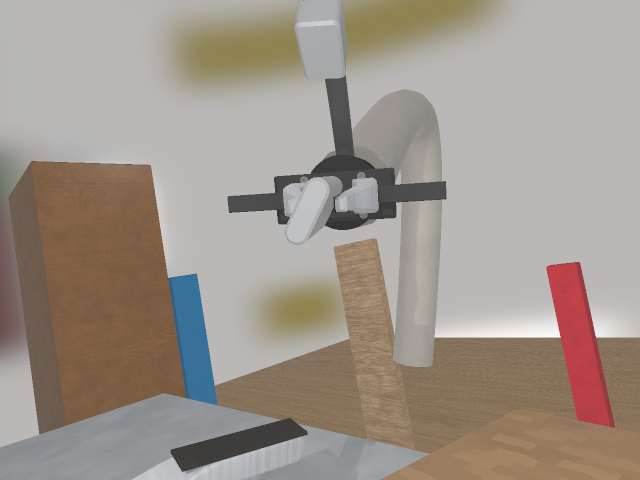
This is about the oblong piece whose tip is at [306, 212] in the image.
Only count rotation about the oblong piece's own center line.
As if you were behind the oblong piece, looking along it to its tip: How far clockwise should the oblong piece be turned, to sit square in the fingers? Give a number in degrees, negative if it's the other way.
29.9
